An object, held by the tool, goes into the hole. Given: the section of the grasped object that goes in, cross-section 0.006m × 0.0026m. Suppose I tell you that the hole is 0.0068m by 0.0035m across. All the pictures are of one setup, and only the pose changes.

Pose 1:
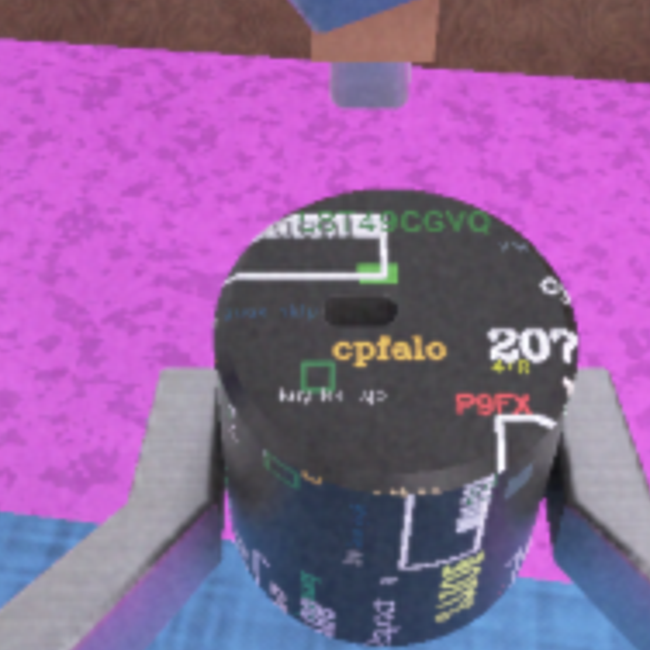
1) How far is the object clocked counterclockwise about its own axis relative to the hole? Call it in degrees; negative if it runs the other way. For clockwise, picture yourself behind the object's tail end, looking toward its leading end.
0

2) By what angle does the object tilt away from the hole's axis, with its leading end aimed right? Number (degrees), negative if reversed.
0

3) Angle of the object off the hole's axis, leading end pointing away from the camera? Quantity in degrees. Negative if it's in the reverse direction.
0

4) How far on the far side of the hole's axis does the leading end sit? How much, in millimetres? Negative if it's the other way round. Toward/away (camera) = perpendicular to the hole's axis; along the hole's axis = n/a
0

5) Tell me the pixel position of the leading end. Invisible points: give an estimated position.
(369, 97)

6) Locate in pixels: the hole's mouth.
(359, 310)

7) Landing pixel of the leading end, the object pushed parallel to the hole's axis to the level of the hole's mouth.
(359, 310)

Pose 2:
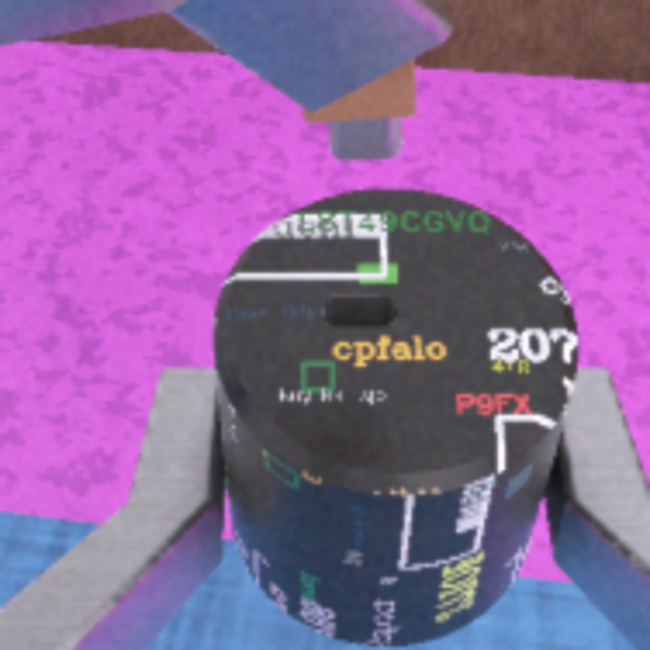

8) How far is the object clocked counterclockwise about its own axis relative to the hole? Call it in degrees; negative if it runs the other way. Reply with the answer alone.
-1

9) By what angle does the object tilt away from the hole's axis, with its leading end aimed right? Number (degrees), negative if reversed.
+7

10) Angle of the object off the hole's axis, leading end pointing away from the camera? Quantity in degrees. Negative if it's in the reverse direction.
+1

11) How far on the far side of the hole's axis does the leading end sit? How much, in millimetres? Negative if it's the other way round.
+2

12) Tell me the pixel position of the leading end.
(366, 148)

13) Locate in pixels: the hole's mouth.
(359, 310)

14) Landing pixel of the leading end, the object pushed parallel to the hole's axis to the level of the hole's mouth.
(360, 293)

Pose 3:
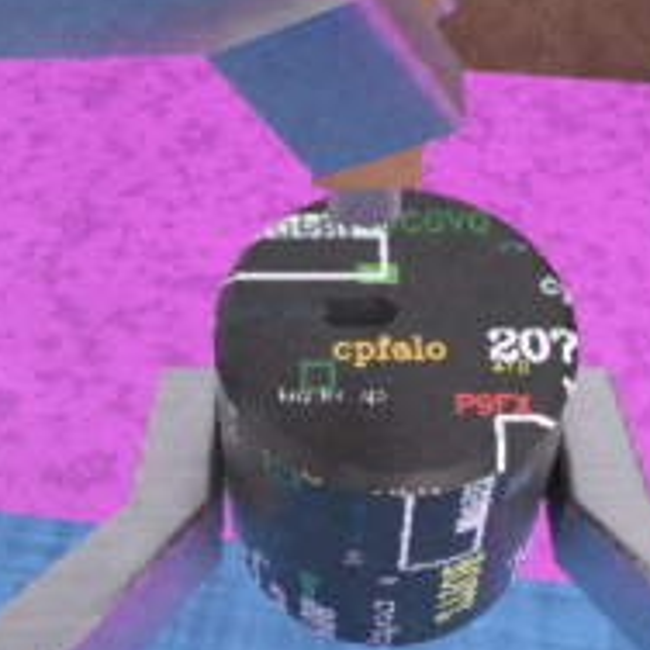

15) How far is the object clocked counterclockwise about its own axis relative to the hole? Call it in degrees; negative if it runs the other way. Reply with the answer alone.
0

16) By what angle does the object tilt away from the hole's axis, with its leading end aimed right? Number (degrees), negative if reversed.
0

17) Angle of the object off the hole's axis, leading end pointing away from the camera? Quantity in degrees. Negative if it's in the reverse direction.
0

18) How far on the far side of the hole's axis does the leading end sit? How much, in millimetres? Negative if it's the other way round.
0

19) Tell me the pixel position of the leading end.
(362, 213)

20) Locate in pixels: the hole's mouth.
(359, 310)

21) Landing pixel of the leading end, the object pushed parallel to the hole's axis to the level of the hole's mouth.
(358, 311)
